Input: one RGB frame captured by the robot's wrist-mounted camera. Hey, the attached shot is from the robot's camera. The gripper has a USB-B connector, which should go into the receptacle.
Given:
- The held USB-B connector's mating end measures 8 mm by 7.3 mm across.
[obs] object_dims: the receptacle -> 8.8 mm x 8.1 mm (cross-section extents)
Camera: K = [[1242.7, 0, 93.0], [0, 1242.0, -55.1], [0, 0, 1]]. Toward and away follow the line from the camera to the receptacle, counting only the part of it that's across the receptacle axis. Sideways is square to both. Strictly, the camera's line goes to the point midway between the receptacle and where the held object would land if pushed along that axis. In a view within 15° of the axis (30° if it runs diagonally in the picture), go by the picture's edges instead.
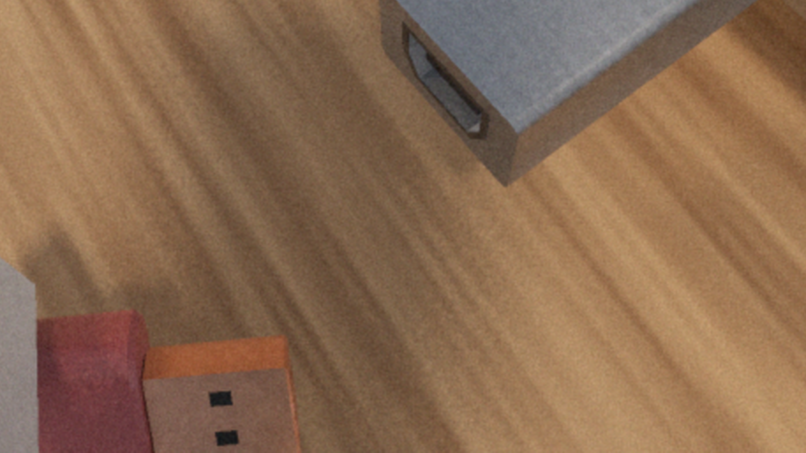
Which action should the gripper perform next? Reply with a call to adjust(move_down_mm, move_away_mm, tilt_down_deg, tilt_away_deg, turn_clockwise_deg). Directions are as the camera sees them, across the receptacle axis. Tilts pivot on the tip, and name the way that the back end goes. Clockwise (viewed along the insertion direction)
adjust(-11.9, -5.3, 30, -5, -39)

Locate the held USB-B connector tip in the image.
(292, 387)

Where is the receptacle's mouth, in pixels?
(443, 88)

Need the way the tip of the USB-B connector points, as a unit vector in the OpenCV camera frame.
[0.98, -0.14, -0.15]

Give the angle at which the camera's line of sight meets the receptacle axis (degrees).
76°

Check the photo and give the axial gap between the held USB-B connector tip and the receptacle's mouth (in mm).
25 mm

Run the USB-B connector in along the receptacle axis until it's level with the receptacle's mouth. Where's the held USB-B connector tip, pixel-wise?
(526, 212)
